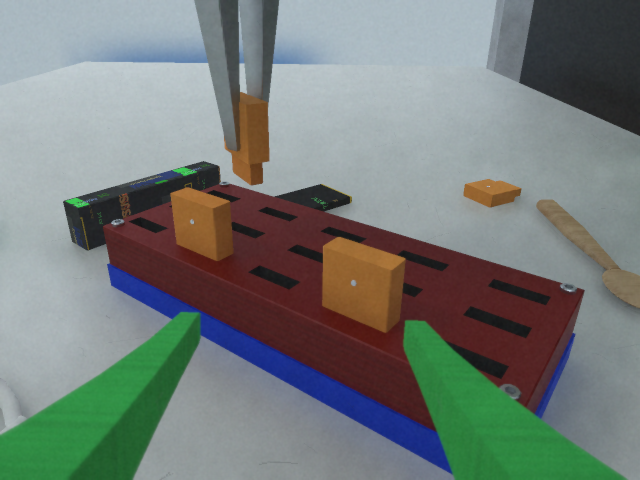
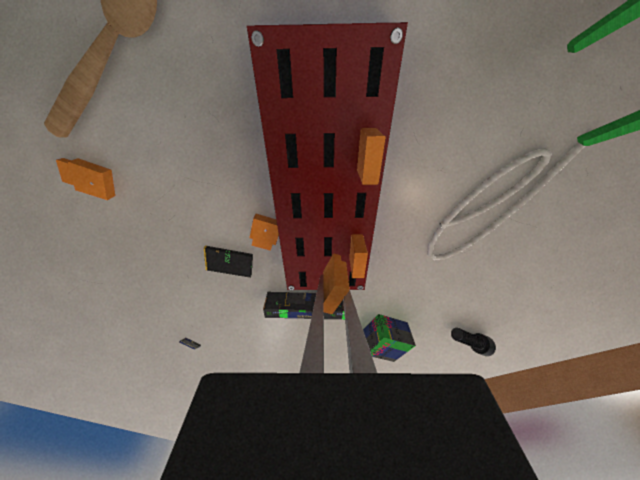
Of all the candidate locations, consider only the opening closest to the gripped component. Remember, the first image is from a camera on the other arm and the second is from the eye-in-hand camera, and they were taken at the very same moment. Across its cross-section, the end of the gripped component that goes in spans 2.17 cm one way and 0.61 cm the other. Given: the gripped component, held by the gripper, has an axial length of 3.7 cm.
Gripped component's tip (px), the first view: (247, 178)
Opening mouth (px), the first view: (243, 229)
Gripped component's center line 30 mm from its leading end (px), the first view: (244, 114)
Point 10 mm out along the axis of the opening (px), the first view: (242, 211)
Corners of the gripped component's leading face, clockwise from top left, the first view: (233, 172), (244, 171), (262, 183), (250, 185)
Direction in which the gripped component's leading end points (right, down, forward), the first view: [-0.01, 0.90, 0.44]
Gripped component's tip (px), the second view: (331, 263)
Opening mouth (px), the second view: (328, 247)
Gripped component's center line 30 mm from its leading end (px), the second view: (333, 292)
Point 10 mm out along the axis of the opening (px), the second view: (328, 254)
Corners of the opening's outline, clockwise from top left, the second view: (323, 237), (332, 237), (331, 256), (323, 256)
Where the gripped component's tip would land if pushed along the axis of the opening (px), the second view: (330, 241)
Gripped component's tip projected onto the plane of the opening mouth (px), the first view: (250, 235)
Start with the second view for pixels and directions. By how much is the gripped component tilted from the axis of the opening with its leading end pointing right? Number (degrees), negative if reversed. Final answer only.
0
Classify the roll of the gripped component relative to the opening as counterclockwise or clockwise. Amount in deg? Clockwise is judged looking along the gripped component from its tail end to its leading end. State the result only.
Clockwise, 22°
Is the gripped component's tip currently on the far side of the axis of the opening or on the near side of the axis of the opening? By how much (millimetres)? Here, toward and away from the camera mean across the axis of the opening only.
Near side, 7 mm
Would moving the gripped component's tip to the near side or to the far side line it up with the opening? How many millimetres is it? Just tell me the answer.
Far side, 7 mm
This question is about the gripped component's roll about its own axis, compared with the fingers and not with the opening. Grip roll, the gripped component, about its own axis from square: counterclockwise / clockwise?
Clockwise
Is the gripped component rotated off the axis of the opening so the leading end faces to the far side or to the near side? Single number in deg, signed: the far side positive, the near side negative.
0
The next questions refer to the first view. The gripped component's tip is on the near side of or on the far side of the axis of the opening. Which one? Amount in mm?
Near side, 7 mm
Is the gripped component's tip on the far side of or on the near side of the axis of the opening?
Near side
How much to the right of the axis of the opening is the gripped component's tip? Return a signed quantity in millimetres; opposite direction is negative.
+3
